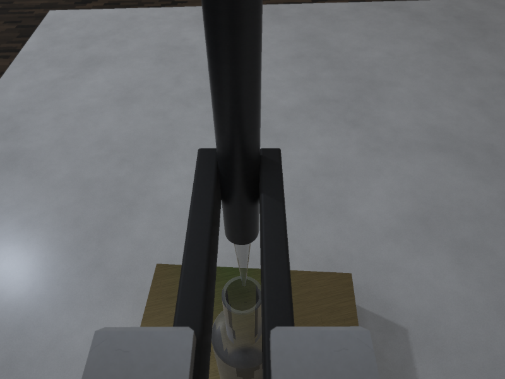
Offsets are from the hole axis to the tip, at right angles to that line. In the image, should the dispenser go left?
Yes

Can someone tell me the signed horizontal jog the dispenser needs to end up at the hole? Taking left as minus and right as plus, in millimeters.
-0.8 mm
